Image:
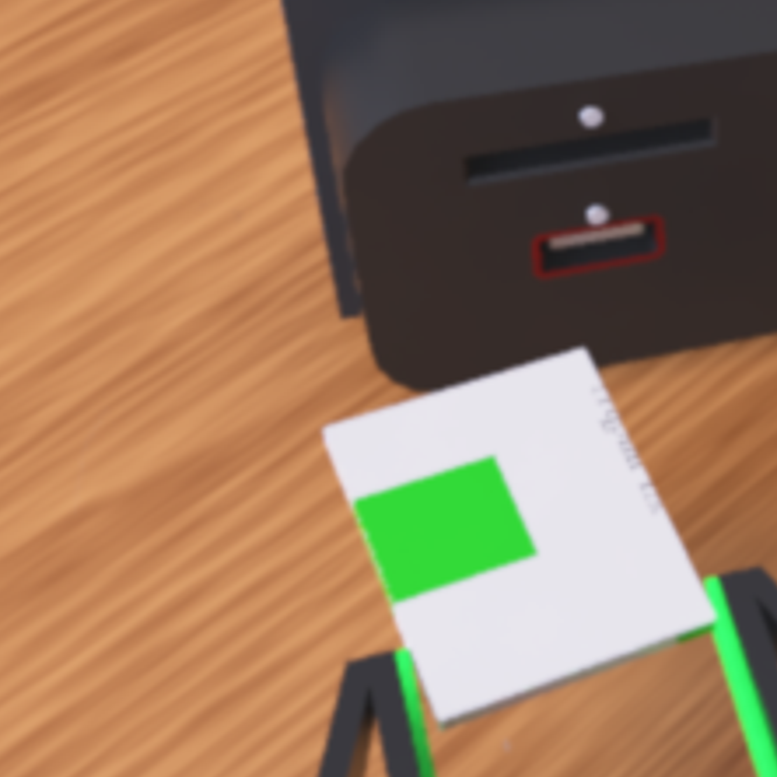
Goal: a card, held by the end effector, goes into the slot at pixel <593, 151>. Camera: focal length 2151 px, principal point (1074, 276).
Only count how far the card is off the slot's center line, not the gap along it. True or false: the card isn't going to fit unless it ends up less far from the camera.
False
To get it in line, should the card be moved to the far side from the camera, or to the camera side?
To the far side from the camera, 1.1 mm.
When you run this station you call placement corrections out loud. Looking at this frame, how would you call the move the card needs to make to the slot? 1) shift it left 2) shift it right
2
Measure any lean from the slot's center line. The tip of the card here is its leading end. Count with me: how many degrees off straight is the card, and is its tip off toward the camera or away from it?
5 degrees, toward the camera.
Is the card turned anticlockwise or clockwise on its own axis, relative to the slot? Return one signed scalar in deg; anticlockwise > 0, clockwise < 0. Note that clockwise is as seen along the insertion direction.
0
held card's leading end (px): (457, 393)
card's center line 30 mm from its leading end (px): (573, 655)
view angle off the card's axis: 53 degrees
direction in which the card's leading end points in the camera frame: [-0.48, -0.71, 0.52]
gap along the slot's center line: 27.7 mm
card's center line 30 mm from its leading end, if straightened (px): (521, 656)
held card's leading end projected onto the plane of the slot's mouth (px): (407, 191)
